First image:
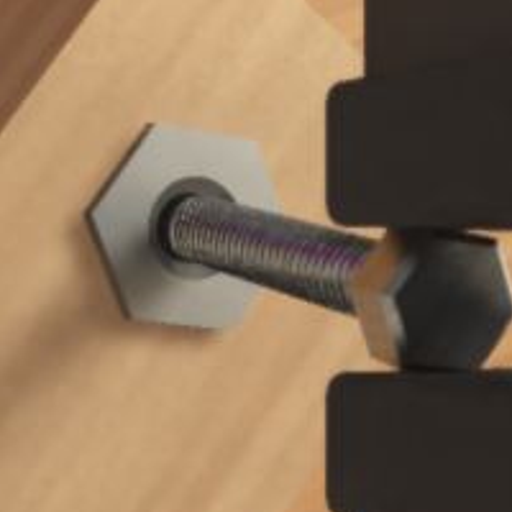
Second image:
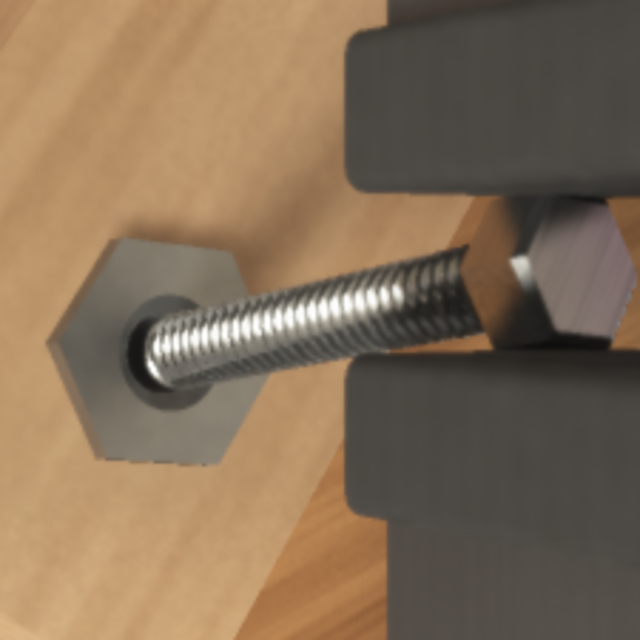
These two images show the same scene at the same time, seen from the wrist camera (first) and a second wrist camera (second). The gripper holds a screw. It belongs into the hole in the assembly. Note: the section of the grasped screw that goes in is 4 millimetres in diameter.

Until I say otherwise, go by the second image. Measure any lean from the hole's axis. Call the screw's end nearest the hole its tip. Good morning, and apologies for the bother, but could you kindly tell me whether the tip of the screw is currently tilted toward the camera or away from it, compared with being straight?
Toward
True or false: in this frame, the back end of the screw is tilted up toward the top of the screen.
True
